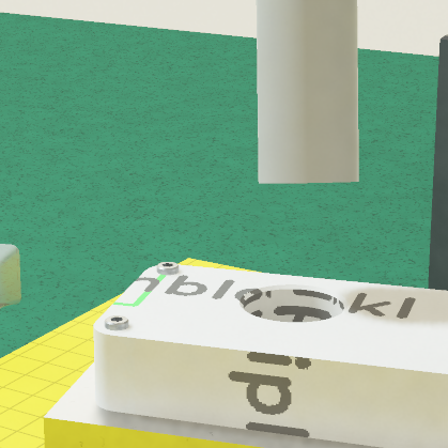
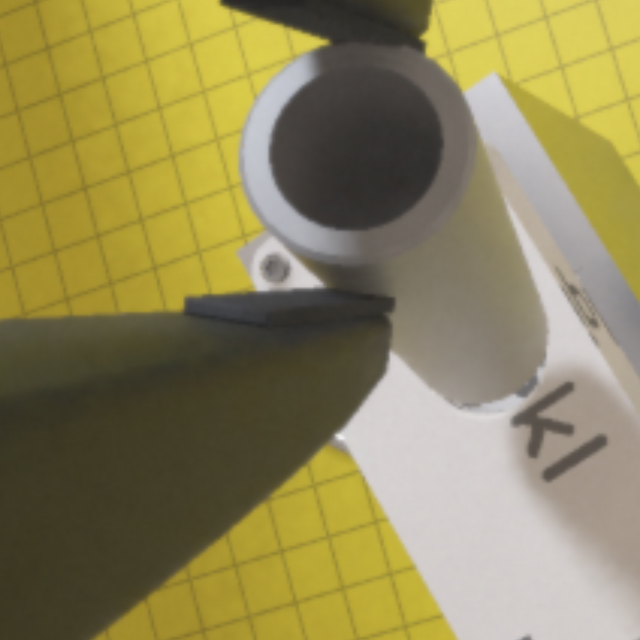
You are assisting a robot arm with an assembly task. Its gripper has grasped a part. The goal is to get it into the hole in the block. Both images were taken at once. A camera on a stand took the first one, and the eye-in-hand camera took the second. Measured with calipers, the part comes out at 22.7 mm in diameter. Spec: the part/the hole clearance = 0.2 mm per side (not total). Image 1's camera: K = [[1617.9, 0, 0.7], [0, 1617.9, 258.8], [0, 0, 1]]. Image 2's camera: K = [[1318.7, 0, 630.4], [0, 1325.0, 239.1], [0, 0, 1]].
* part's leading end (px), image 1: x=308, y=182
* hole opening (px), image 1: x=293, y=302
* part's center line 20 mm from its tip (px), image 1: x=307, y=94
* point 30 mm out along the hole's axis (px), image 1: x=295, y=177
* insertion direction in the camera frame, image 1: [0.04, 0.94, 0.33]
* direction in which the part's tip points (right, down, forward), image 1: [0.02, 1.00, 0.05]
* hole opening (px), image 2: x=483, y=350
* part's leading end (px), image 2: x=477, y=333
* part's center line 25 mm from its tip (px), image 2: x=454, y=297
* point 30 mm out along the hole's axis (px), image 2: x=425, y=356
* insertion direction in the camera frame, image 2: [0.19, 0.05, 0.98]
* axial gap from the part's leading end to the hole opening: 27 mm
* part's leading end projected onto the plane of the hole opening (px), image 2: x=523, y=330
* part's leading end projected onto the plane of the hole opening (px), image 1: x=305, y=291
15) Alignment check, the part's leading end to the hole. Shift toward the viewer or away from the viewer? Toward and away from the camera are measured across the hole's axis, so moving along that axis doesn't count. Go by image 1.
toward
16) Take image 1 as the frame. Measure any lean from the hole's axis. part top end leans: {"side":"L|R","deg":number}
{"side":"L","deg":2}
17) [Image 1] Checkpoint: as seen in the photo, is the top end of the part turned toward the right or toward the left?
left
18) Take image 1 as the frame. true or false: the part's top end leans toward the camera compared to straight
false
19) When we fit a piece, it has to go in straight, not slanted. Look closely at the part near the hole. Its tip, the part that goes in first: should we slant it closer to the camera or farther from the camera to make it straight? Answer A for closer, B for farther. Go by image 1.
B
